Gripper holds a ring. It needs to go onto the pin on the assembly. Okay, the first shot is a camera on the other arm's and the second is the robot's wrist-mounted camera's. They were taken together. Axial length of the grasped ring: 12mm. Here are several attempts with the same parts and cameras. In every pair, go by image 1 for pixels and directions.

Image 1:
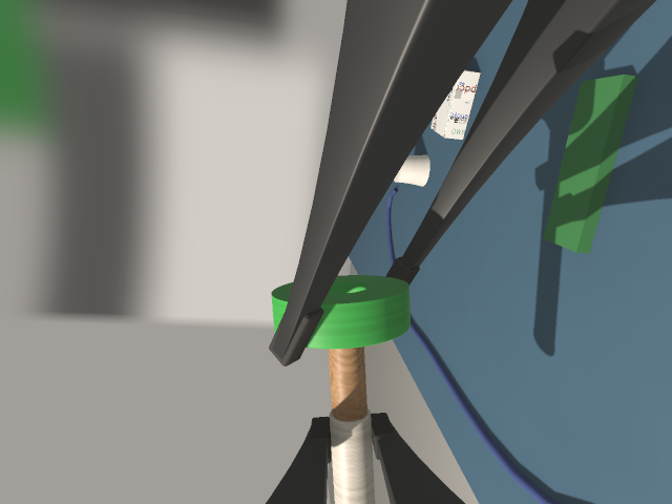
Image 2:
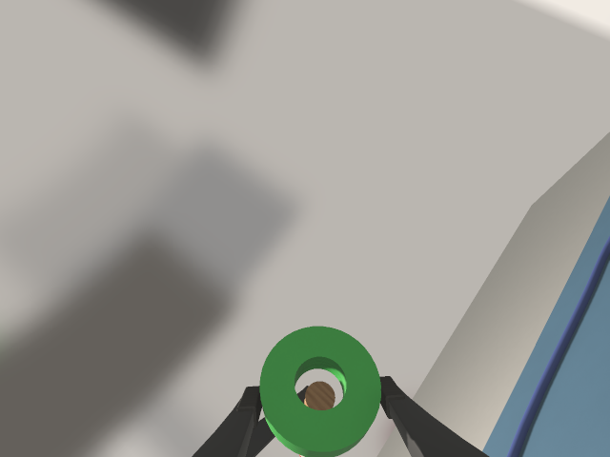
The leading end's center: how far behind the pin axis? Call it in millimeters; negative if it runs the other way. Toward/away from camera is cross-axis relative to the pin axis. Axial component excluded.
-0.3
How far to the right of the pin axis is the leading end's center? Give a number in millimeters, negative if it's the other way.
-0.8
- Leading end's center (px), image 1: [342, 325]

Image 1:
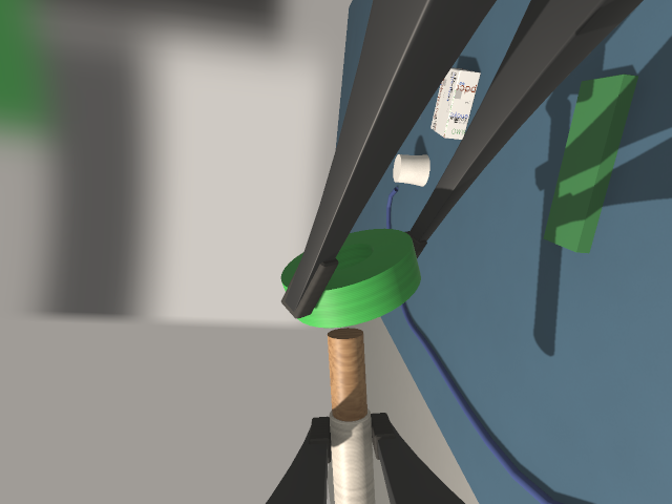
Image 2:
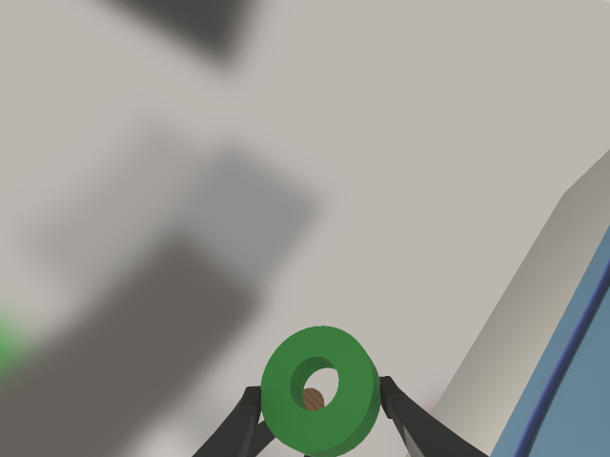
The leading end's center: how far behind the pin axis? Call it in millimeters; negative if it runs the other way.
4.5
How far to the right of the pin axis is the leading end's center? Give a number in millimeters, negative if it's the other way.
4.0
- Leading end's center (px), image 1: [355, 290]

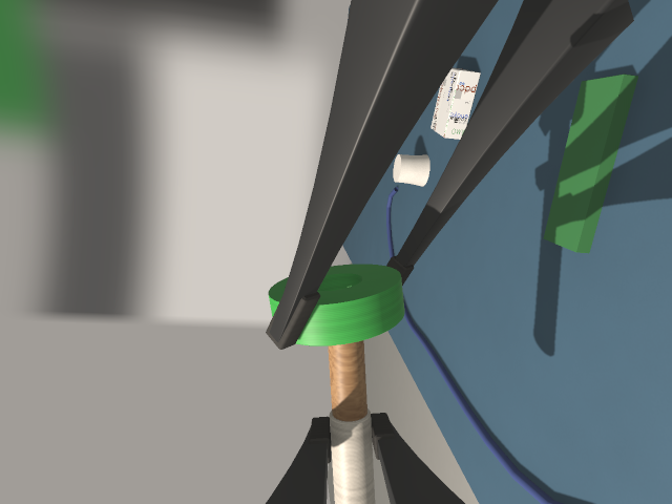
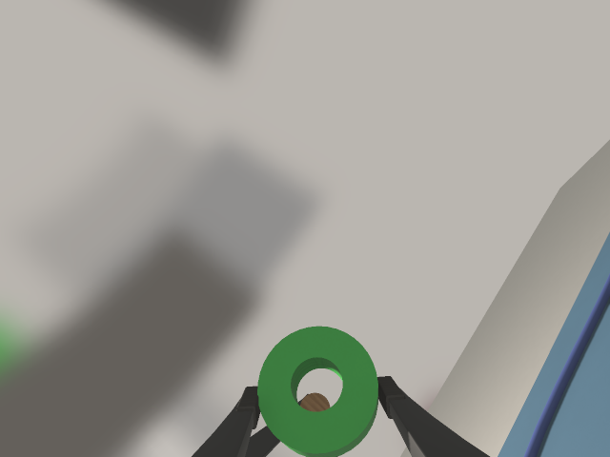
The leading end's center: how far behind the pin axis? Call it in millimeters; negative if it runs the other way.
4.7
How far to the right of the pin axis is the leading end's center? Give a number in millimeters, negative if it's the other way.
-1.6
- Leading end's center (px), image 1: [339, 317]

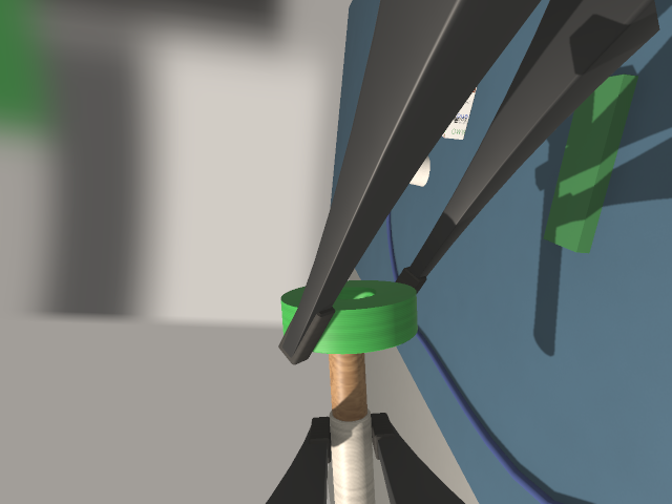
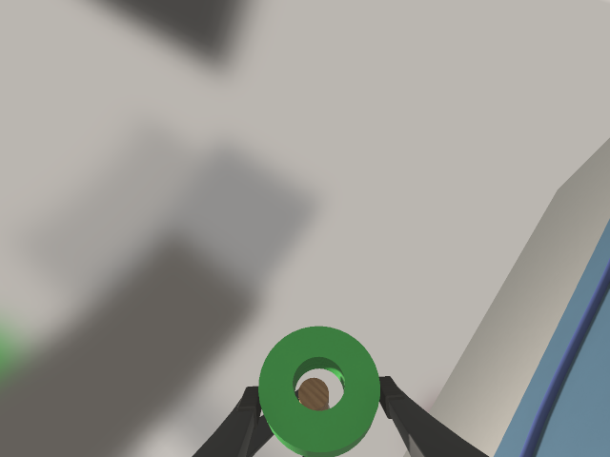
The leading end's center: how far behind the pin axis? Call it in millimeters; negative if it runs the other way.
1.5
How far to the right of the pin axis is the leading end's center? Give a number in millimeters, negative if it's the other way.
1.6
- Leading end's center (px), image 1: [350, 330]

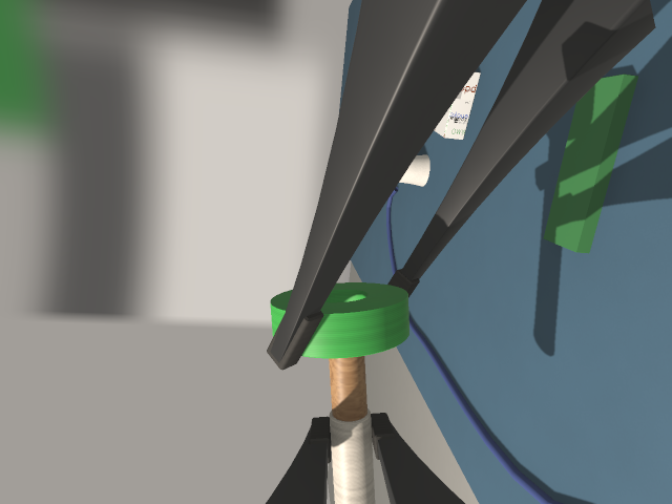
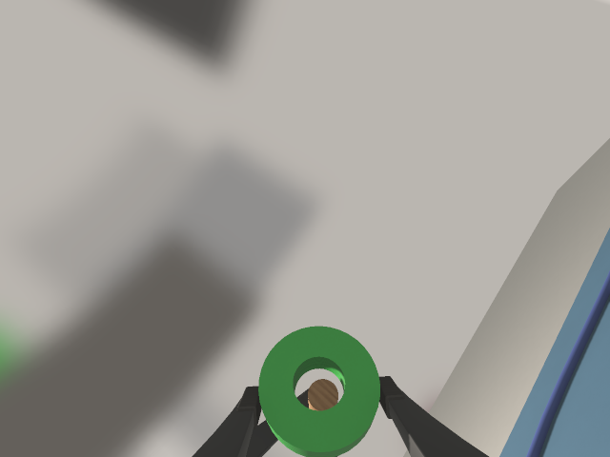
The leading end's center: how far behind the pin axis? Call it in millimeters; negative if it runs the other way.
-0.7
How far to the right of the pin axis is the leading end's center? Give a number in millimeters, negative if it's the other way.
-1.3
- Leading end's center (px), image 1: [341, 333]

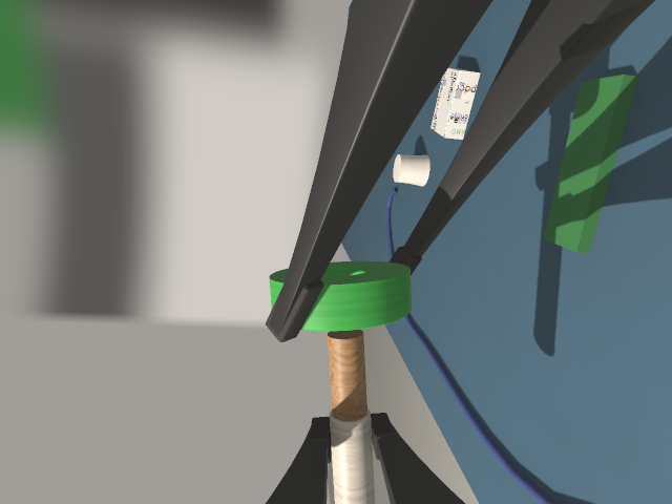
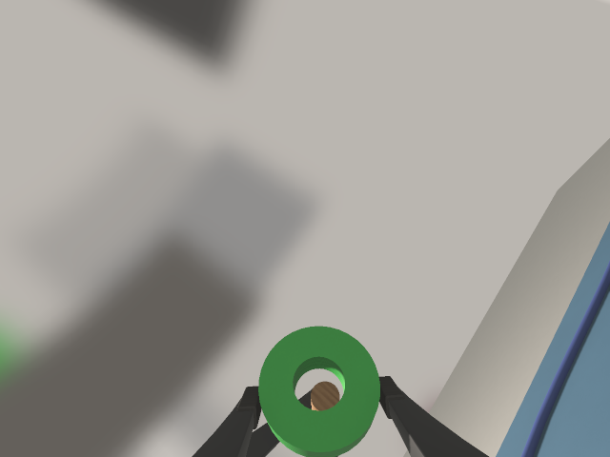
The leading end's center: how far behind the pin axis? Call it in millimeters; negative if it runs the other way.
-2.5
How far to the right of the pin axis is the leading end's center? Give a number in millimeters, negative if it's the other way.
-0.7
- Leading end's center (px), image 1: [341, 310]
